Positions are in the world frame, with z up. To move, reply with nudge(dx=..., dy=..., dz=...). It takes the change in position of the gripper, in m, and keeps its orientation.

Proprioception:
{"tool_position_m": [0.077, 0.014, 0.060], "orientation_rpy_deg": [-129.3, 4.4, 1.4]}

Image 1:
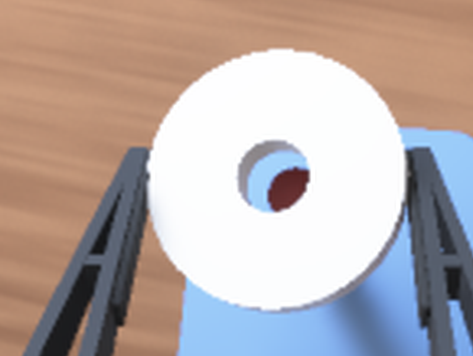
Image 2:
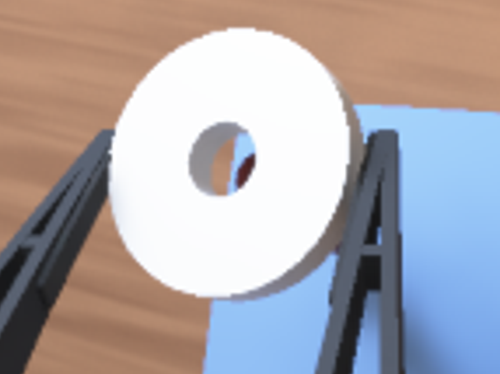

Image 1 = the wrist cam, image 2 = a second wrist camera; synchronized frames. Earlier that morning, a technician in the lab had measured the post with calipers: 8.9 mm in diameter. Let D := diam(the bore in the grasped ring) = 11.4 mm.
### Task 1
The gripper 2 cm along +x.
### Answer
nudge(dx=0.020, dy=0.000, dz=0.000)
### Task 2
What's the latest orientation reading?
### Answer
[-129.3, 4.4, 1.4]
